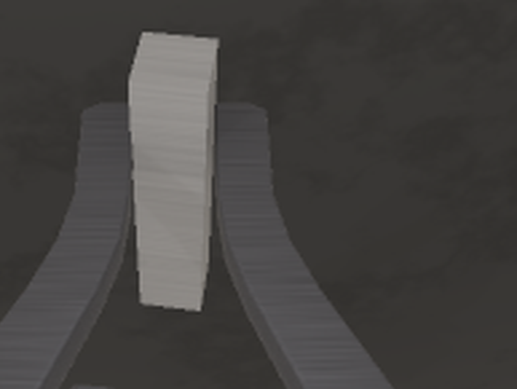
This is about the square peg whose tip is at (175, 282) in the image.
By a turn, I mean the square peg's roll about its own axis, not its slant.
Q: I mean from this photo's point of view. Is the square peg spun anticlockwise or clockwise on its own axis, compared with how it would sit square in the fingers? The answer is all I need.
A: Clockwise
